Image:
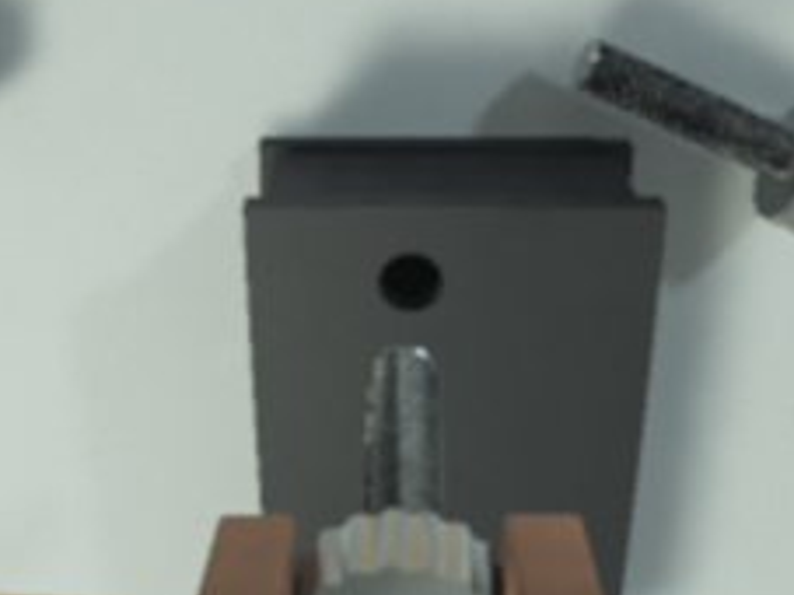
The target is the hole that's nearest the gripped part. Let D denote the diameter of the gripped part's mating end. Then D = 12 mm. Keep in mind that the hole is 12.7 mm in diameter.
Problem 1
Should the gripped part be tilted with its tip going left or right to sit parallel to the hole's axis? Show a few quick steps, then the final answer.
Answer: Tip at (405, 374)
50 mm back along its center line: (400, 587)
If it were straight, that would be at (412, 558)
The difference has a component of 14.3 px left
At about 7.4 px/mm, that's 14.3 / 7.4 = 1.9 mm
Its back end leans asin(1.9 / 50) = 2° that way, so its tip points right
So: Left
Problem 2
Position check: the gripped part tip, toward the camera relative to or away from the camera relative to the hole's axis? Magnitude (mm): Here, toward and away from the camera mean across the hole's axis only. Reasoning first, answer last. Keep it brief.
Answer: Tip at (405, 374), hole at (410, 282)
Gap along the axis ≈ 36.7 mm
Pushed straight in, it lands at (401, 280)
Its miss has a component of 2.7 px toward the camera
Scale that way ≈ 4.69 px/mm
Offset = 2.7 / 4.69 = 0.6 mm
So: Toward, 0.6 mm
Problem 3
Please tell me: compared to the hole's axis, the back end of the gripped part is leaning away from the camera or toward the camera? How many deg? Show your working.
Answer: If it were straight, the gripped part would be seen about 30° from end-on
It's seen about 35° from end-on
Its back end leans 35 - 30 = 5° away from the camera, so its tip points toward the camera
So: Away, 5°
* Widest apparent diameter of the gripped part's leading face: 69 px
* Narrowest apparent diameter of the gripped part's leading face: 56 px
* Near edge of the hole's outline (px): (409, 252)
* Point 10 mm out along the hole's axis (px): (412, 306)
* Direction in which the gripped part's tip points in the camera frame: [0.02, -0.59, 0.81]
